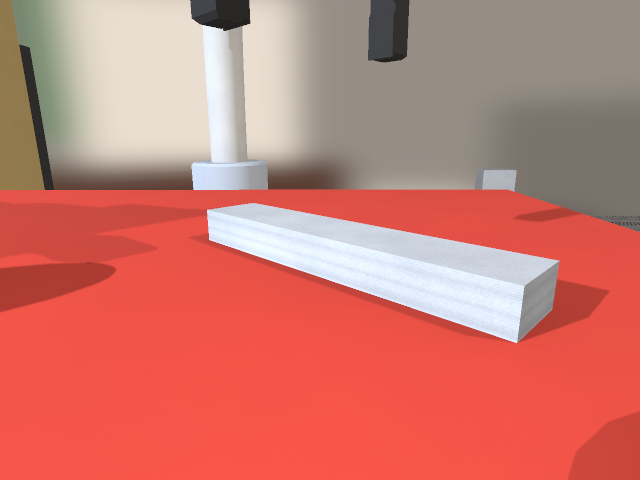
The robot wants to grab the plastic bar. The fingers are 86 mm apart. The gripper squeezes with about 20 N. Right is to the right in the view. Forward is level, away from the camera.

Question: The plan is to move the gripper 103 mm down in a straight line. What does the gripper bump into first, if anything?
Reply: The table
